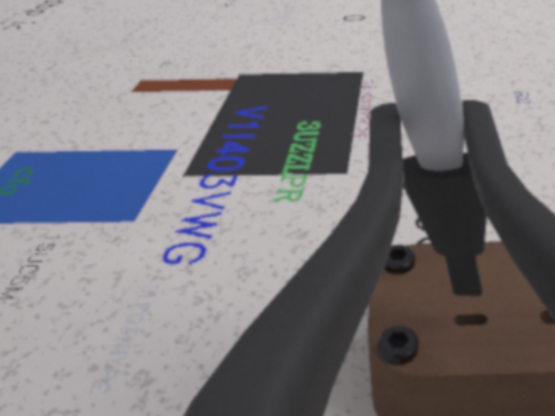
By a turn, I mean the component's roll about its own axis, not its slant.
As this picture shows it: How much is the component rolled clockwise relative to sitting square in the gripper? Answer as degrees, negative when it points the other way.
17.5
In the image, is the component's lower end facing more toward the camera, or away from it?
Away
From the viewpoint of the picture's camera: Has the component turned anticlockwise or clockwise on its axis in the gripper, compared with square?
Clockwise
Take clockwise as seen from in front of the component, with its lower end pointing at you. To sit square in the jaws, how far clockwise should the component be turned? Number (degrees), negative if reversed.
17.5
